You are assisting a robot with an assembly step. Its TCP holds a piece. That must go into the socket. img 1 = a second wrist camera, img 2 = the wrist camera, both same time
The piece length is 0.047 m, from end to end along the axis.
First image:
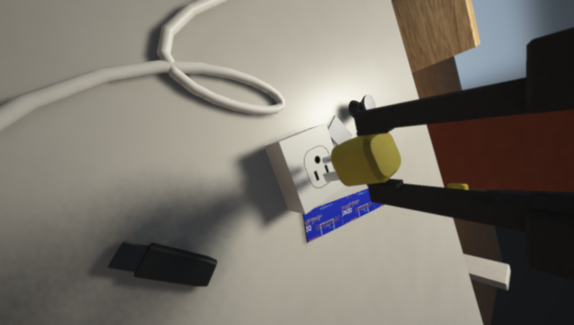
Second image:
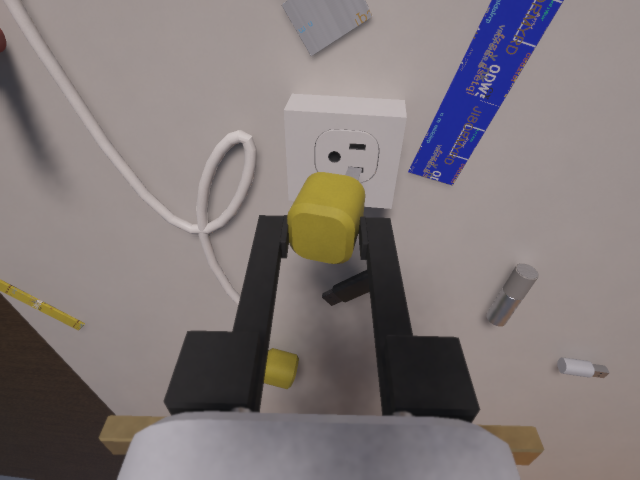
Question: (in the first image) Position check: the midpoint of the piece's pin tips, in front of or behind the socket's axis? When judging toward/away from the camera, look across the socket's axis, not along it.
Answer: in front
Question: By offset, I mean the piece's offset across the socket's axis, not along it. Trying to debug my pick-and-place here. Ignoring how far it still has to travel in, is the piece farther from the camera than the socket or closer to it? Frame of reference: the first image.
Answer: Closer
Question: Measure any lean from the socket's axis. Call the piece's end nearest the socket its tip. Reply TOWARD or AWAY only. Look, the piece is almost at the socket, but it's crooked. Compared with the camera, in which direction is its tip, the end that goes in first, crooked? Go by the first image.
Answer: AWAY
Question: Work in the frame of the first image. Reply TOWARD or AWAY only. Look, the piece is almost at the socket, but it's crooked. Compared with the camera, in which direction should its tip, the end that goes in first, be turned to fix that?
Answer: TOWARD
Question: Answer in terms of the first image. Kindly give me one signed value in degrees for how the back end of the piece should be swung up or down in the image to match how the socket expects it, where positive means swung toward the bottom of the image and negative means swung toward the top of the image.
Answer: +8°
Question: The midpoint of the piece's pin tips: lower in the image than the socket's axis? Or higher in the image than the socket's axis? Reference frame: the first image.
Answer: lower
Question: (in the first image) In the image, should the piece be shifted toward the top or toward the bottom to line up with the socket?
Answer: Toward the top
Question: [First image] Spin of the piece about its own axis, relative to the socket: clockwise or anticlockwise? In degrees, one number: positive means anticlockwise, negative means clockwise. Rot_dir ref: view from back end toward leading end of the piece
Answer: 0
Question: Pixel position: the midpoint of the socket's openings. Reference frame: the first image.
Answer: (319, 166)
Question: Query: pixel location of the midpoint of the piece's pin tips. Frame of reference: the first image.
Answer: (327, 168)
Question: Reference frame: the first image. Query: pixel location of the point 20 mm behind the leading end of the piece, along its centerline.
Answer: (348, 162)
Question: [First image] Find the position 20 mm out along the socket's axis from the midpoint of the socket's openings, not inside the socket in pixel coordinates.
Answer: (339, 165)
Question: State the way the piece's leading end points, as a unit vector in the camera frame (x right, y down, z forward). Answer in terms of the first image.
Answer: [-0.52, 0.20, 0.83]
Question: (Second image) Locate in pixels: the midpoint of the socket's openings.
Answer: (346, 157)
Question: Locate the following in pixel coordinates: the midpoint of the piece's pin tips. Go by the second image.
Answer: (343, 178)
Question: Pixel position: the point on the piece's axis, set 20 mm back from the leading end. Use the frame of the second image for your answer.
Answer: (334, 201)
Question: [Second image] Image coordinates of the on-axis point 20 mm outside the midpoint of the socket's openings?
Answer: (343, 179)
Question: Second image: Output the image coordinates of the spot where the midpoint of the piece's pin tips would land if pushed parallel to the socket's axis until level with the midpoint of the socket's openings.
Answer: (345, 165)
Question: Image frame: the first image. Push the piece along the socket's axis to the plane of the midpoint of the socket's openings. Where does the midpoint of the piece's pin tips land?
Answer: (316, 168)
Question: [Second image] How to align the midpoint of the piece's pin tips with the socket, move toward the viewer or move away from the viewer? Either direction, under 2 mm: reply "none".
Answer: toward
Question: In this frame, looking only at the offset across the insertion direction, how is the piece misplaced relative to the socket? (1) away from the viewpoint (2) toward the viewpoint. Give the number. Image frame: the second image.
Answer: 1
